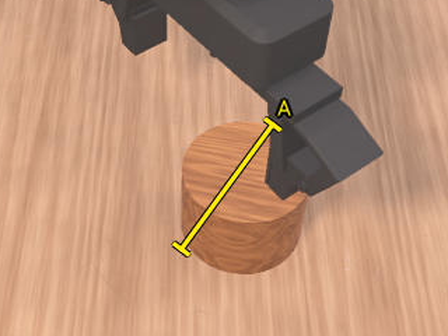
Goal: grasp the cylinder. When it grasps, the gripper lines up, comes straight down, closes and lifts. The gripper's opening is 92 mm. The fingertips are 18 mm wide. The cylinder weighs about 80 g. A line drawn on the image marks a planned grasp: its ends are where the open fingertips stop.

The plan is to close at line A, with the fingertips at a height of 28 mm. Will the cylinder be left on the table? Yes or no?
No
